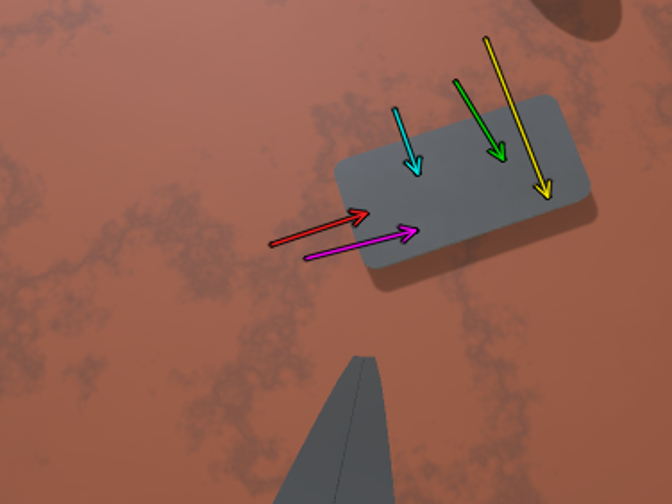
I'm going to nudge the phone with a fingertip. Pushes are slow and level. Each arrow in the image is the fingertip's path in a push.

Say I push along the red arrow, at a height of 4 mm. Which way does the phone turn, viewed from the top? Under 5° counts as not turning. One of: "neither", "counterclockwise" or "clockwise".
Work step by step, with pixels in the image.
The push goes from (271, 244) to (366, 213).
In the image, it goes mostly right.
The center of mass is at (461, 181).
The push's line passes through the center of mass.
Pushing right, through the center of mass, slides it with almost no turn.
Answer: neither
